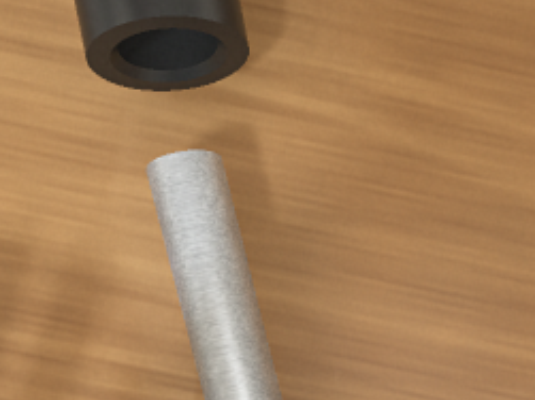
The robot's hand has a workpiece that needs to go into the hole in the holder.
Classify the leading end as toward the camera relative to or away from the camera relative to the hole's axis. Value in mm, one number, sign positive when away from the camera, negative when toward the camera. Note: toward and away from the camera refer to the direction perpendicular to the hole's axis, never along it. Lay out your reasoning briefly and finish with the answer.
Leading end at (184, 164), hole at (170, 57)
Gap along the axis ≈ 20.5 mm
Pushed straight in, it lands at (164, 64)
Its miss has a component of 6.9 px away from the camera
Scale that way ≈ 2.33 px/mm
Offset = 6.9 / 2.33 = 3.0 mm
So: 3.0

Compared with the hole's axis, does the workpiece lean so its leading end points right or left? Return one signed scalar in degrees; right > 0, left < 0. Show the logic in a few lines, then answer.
Leading end at (184, 164)
30 mm back along its center line: (220, 307)
If it were straight, that would be at (212, 309)
The difference has a component of 8.0 px right
At about 4.97 px/mm, that's 8.0 / 4.97 = 1.6 mm
Its rear end leans asin(1.6 / 30) = 3° that way, so its leading end points left
So: -3

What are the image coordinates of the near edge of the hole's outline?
(165, 33)

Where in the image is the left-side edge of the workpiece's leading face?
(146, 171)

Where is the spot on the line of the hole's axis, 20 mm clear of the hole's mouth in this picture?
(189, 156)

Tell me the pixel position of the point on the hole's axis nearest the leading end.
(190, 159)
